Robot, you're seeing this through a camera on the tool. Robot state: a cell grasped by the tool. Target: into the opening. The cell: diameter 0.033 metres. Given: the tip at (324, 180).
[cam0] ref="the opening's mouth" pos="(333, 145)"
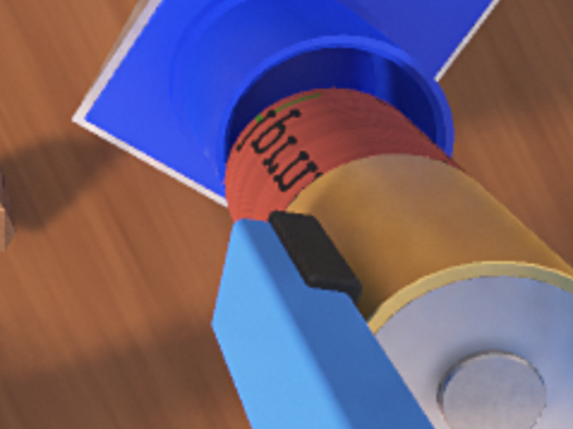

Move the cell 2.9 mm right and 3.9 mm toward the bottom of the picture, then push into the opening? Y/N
No. That move goes the wrong way. Shift the cell 2.9 mm right and 3.9 mm toward the top of the picture. Then guide it straight in.
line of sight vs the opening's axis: 27°
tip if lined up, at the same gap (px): (345, 159)
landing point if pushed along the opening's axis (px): (313, 165)
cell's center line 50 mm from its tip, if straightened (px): (448, 341)
